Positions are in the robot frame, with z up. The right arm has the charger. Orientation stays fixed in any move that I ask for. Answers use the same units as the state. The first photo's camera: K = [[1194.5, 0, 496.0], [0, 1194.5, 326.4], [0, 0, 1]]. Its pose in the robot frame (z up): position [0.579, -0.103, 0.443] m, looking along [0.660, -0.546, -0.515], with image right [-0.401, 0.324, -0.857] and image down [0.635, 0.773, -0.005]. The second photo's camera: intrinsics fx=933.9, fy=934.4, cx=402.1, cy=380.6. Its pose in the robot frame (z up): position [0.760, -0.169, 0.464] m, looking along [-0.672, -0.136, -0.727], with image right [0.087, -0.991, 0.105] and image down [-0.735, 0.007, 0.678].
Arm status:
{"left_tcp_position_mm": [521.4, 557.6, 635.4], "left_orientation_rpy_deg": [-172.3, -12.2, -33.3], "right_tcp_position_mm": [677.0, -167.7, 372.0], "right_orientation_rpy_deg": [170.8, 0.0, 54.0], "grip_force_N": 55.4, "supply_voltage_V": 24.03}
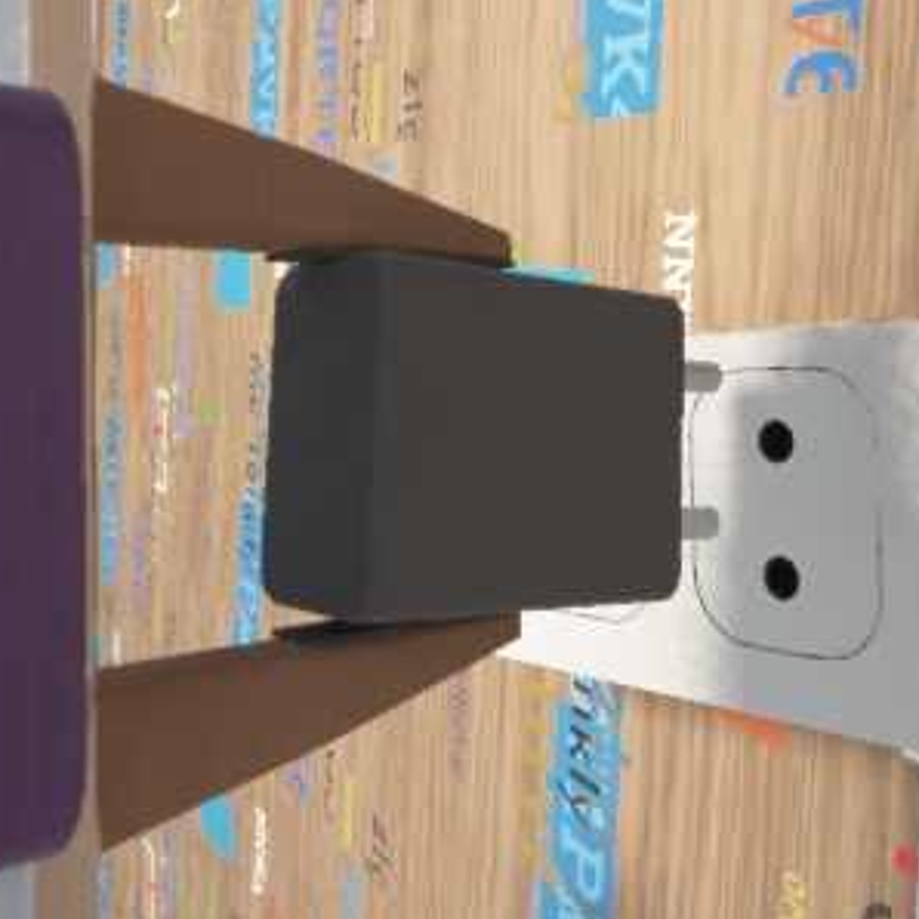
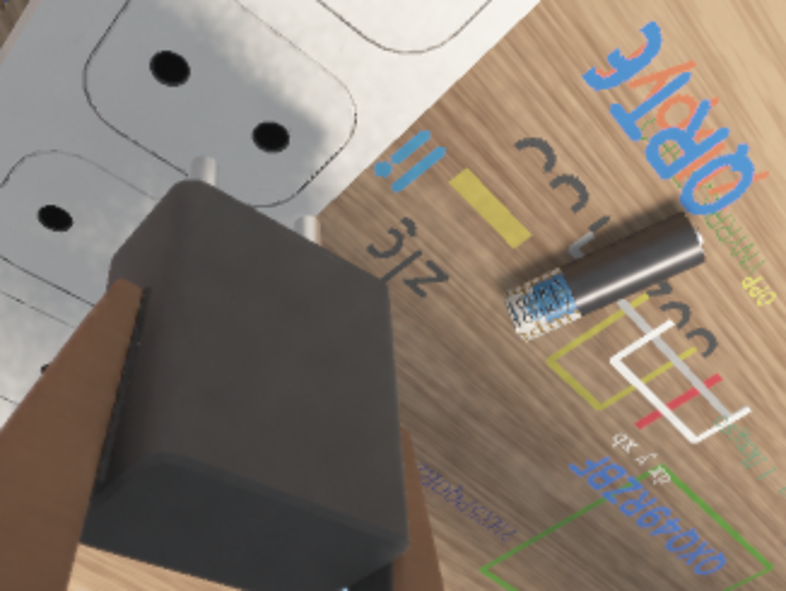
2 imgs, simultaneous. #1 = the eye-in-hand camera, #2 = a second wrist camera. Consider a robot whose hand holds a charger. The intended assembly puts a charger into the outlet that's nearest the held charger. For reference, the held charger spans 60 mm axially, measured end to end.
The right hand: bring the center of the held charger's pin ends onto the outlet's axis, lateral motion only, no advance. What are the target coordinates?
[682.8, -160.7, 372.1]
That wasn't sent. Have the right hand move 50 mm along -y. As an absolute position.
[677.0, -217.7, 372.0]
